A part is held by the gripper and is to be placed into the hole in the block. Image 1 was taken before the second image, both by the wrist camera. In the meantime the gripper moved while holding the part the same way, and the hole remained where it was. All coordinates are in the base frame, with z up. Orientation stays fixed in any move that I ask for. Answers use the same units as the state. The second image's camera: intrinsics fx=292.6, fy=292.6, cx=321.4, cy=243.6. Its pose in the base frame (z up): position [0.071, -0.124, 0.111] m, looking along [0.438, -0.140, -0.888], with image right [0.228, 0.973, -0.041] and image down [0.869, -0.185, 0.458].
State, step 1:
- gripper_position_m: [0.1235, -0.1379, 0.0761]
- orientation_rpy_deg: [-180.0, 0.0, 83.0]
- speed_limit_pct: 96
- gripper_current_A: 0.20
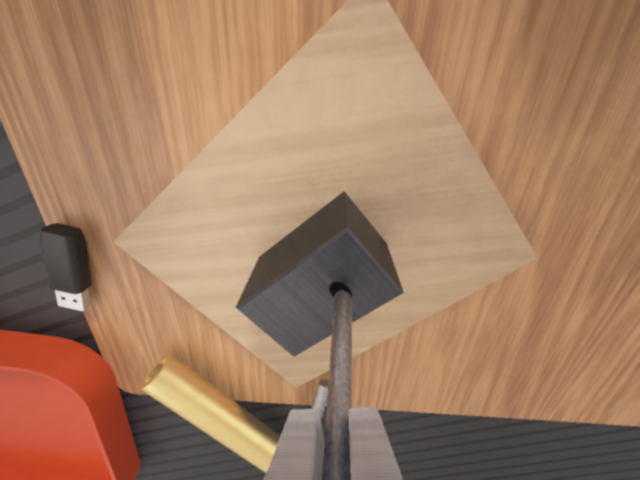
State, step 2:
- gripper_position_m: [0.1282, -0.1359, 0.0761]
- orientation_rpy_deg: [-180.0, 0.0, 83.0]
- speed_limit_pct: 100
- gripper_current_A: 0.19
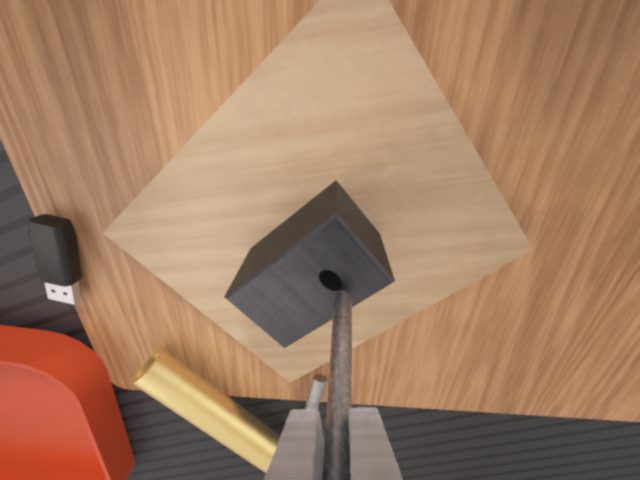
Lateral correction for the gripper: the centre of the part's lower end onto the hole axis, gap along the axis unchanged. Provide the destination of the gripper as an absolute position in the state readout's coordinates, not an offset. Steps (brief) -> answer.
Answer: Now at [0.1282, -0.1359, 0.0761]
Move by [-0.0051, -0.0026, 0.0000]
x: 0.1282 - 0.0051 = 0.1231
y: -0.1359 - 0.0026 = -0.1385
z: 0.0761 + 0.0000 = 0.0761
Answer: [0.1231, -0.1385, 0.0761]

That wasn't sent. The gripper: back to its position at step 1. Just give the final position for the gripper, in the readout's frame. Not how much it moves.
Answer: [0.1235, -0.1379, 0.0761]
